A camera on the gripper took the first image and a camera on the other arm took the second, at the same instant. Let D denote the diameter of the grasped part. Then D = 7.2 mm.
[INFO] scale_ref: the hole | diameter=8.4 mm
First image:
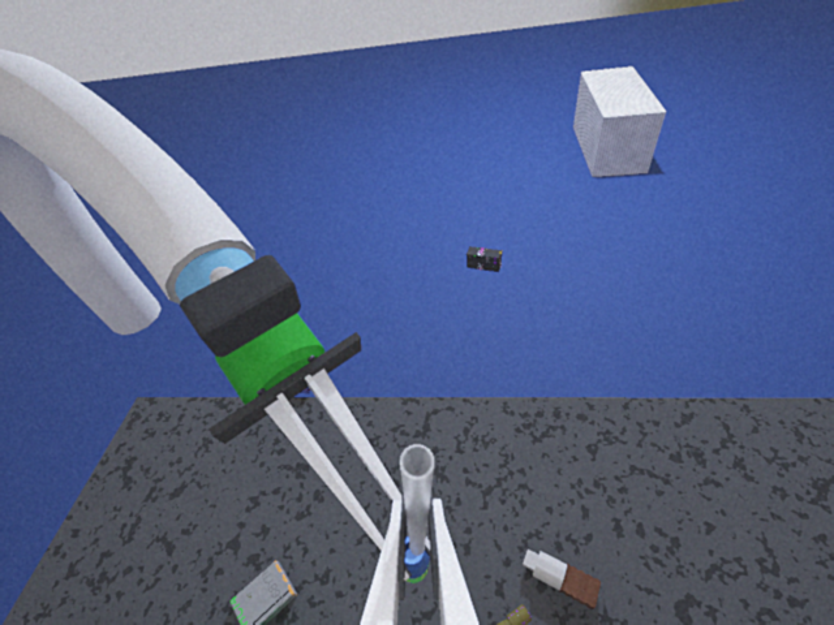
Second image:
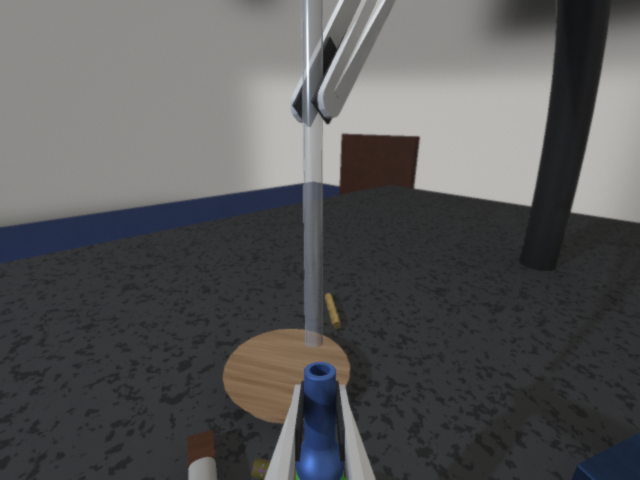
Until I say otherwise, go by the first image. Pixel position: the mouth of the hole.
[411, 550]

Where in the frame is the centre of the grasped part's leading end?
[417, 547]

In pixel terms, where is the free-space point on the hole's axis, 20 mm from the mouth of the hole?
[411, 545]

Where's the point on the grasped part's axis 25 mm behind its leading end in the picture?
[417, 540]

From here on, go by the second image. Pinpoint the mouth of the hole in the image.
[319, 369]

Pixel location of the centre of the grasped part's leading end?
[314, 343]

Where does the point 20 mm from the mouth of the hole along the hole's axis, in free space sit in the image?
[319, 322]

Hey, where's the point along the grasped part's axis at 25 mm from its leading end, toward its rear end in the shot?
[313, 283]

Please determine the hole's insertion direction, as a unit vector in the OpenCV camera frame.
[0.00, 0.99, 0.17]

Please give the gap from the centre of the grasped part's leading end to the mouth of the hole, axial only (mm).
10.4

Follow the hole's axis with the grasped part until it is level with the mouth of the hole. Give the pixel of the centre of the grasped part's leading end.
[314, 367]

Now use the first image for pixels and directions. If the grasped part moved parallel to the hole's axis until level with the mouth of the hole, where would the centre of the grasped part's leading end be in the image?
[417, 550]

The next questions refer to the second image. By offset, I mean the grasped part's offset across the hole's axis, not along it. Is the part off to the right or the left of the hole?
It's off to the left.

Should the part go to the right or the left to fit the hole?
It should go to the right.

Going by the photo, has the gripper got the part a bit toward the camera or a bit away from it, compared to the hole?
A bit away from the camera, 1.9 mm.

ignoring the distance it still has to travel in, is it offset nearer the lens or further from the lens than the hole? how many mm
further from the lens, 1.9 mm

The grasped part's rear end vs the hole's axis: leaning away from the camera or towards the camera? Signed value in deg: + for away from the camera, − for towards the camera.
0.1
